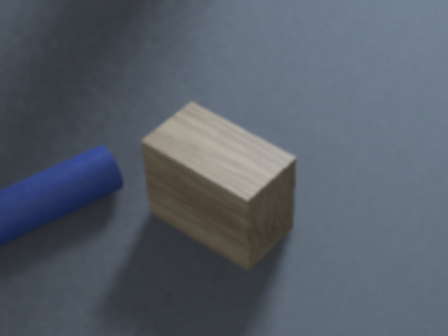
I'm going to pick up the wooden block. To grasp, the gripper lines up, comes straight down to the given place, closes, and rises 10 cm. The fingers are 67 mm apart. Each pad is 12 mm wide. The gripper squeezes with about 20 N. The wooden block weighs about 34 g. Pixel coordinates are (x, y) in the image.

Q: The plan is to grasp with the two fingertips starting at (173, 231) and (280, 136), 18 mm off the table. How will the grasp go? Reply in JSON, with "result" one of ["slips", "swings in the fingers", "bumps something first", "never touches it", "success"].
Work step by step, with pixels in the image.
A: Way in: clear.
The fingers overlap it by 19 mm from their tips.
Width at the pads: 29 mm
Once gripped, the pads press on it head-on.
Weight: about 34 g
Center of mass: (219, 185), 2 mm horizontally from the middle of where it's gripped
The pads can hold that.
Answer: {"result": "success"}
